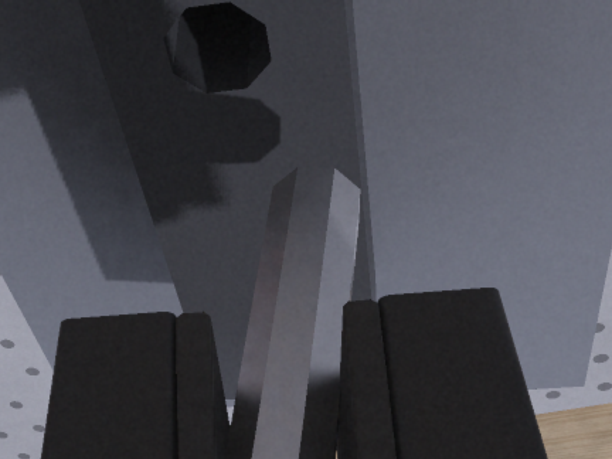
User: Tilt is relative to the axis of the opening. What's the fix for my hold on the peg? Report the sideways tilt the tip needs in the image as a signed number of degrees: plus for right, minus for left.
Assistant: -5.4°

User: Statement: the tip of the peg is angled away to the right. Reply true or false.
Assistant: true

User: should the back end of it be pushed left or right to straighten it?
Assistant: right

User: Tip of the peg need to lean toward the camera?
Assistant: Yes

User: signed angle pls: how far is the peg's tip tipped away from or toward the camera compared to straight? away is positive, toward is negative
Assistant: +3.8°

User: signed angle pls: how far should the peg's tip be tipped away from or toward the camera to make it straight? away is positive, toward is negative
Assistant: -3.8°

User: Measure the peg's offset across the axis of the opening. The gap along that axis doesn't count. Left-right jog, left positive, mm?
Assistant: 9 mm

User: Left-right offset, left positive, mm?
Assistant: -9 mm

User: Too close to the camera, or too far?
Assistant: Too far.

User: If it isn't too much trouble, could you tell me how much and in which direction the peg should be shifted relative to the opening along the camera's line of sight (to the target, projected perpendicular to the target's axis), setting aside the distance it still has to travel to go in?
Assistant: 9 mm toward the camera
